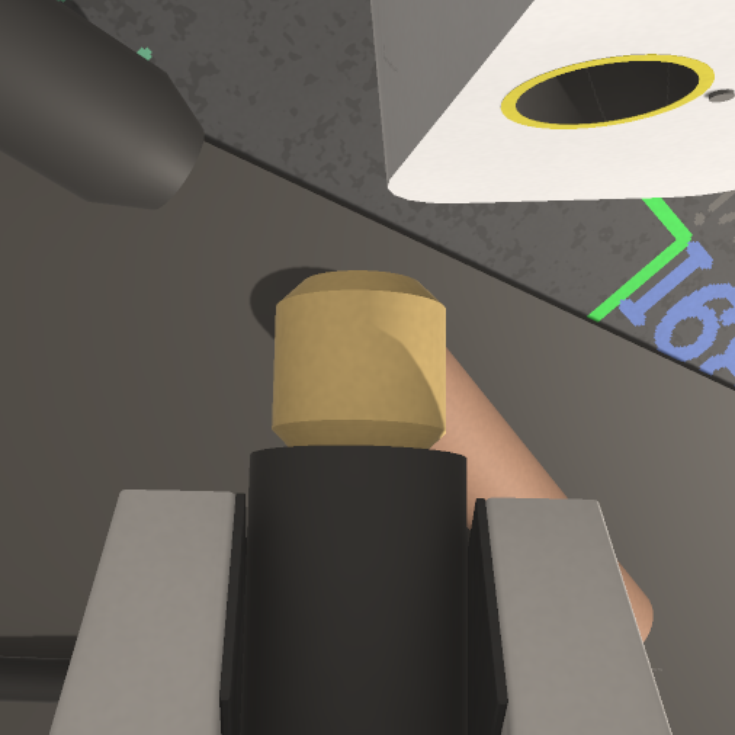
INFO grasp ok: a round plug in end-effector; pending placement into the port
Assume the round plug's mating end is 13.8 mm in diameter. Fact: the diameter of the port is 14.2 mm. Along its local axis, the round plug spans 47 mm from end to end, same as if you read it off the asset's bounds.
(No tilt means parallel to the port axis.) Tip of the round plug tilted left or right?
Right
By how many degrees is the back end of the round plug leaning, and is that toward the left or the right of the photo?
5°, toward the left.
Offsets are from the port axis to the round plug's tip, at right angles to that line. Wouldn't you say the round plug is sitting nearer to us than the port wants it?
No
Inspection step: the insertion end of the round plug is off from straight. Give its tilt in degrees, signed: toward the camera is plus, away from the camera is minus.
-4°
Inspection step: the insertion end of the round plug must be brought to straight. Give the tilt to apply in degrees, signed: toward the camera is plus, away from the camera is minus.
4°
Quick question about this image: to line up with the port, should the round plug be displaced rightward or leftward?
It should be displaced rightward.
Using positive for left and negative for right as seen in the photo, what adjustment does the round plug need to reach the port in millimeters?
-21 mm
